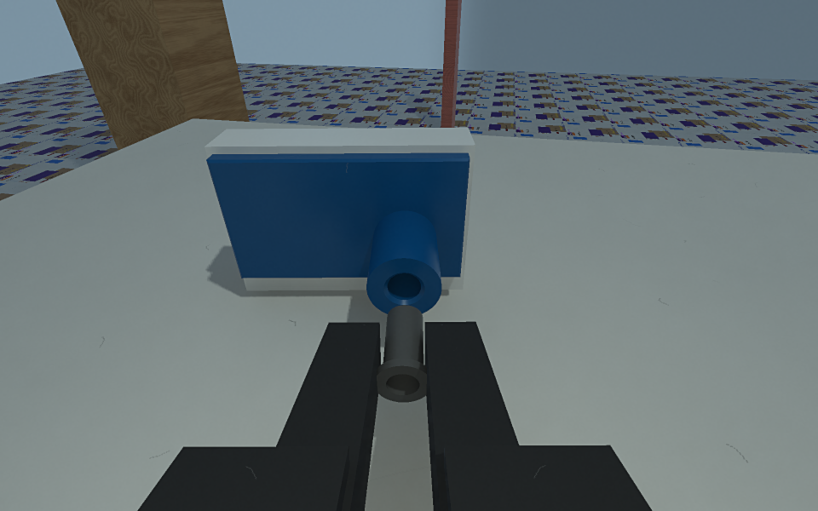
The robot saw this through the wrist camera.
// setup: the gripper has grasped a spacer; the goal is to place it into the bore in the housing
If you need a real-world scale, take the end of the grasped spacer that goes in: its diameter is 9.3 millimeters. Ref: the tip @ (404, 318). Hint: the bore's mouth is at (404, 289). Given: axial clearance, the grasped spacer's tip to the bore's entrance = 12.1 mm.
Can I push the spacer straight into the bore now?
Yes. It's lined up and straight, so slide it straight in.
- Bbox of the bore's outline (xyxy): [387, 275, 421, 302]
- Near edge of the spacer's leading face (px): (405, 305)
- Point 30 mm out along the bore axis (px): (402, 374)
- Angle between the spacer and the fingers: 18 degrees
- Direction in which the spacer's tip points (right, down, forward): [0.02, -0.58, 0.82]
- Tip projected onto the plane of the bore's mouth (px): (405, 289)
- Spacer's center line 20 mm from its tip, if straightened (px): (404, 381)
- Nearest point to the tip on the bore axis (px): (403, 318)
